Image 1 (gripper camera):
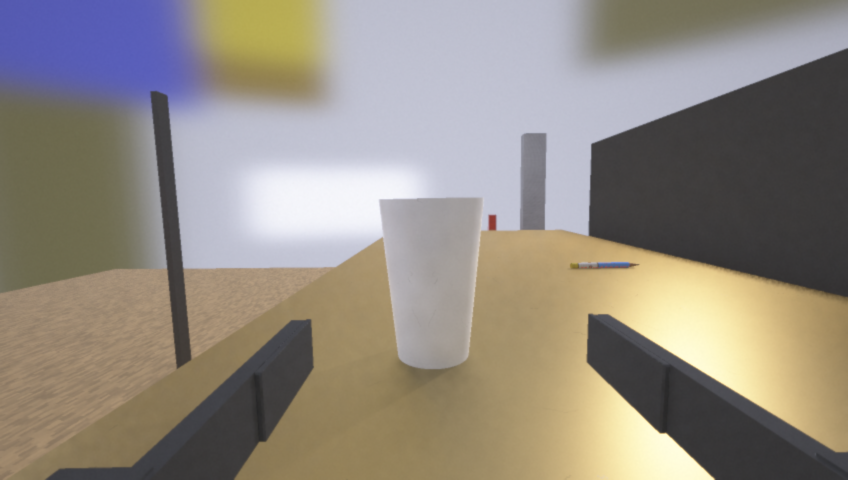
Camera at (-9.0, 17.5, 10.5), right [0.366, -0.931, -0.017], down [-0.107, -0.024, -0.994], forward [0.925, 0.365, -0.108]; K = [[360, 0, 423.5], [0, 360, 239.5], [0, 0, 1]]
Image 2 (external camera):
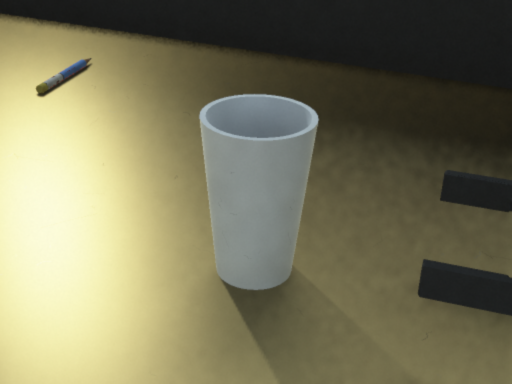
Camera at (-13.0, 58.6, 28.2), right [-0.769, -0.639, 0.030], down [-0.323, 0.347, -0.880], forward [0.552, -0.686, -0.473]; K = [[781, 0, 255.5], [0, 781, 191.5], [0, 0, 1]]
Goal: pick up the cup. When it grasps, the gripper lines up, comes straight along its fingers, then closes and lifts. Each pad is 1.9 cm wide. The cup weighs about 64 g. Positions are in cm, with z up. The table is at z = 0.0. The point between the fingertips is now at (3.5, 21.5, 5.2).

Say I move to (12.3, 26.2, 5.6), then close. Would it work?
Yes.

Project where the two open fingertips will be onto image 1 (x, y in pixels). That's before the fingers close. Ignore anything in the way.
(341, 277) and (501, 274)

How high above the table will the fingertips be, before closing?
5.6 cm
